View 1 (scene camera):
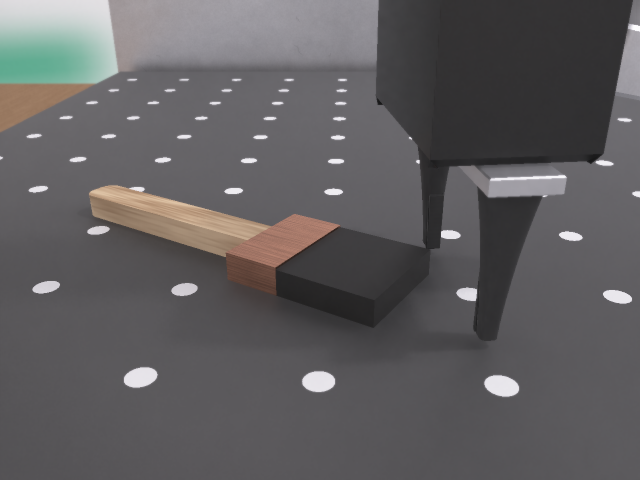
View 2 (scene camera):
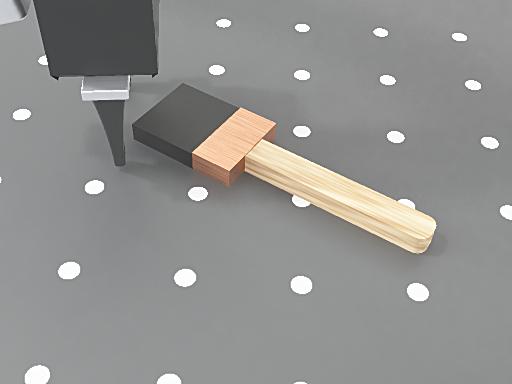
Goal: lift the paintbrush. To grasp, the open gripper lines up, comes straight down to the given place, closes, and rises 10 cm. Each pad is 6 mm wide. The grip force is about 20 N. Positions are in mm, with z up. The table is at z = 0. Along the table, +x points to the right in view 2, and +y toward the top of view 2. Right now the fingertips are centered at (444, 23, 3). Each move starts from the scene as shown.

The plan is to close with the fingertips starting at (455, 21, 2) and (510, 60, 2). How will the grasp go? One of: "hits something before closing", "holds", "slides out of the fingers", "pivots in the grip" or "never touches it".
slides out of the fingers

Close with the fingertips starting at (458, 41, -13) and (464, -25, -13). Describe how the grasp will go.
A finger hits the table on the way in.

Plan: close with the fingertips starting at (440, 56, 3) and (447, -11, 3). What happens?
The fingers miss it, and close on air.

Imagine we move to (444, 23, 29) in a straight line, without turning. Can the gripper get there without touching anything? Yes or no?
Yes

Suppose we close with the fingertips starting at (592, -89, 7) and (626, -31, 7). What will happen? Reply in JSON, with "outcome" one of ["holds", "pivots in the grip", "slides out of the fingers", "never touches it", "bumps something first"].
{"outcome": "holds"}

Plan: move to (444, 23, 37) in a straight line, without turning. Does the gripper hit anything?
No.

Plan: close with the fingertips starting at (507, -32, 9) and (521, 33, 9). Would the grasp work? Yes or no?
Yes

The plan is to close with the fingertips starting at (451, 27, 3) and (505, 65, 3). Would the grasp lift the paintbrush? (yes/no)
no

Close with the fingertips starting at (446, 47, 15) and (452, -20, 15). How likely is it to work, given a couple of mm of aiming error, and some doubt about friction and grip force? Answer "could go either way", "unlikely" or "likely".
unlikely

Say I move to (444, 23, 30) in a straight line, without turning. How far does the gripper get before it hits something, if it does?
All the way

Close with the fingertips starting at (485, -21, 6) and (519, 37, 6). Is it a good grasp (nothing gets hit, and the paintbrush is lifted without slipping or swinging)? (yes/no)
yes

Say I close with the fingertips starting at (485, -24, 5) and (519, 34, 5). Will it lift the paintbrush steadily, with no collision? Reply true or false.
true
